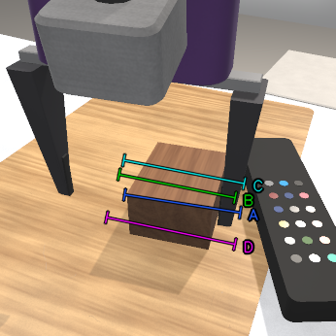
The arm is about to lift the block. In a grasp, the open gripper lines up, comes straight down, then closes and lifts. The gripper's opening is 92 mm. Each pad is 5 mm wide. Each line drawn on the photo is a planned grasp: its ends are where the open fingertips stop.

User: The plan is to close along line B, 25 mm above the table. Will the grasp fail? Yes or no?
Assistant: No
